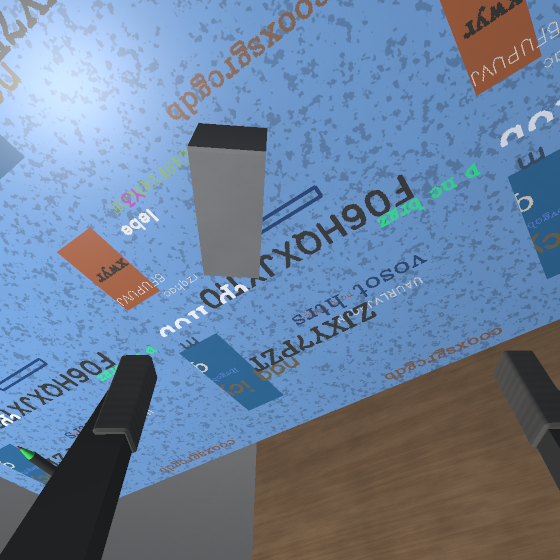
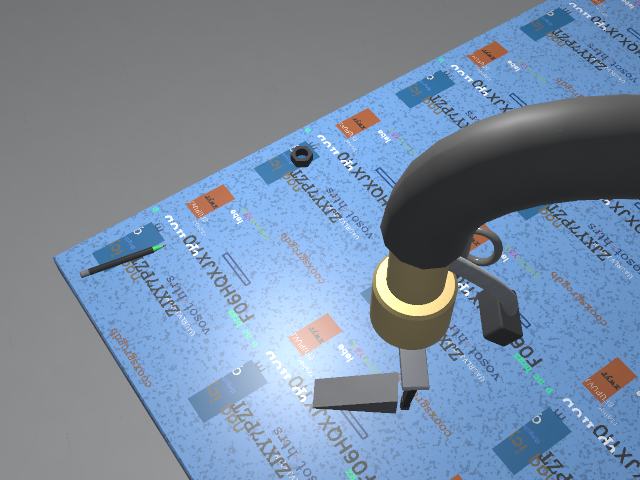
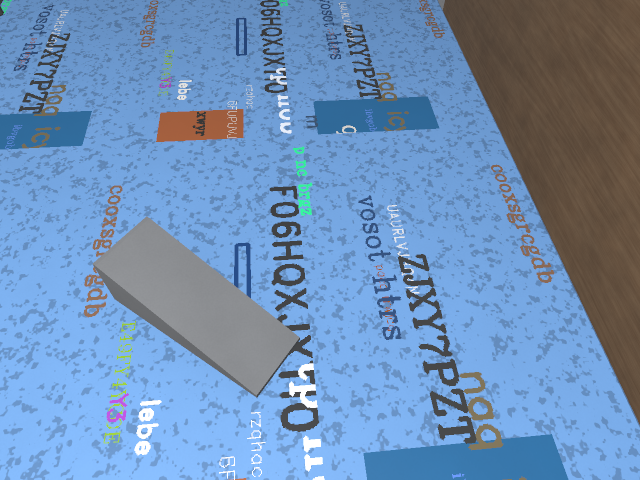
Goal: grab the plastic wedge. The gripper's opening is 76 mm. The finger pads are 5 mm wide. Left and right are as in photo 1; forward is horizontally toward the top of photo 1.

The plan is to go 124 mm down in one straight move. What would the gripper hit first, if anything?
The plastic wedge
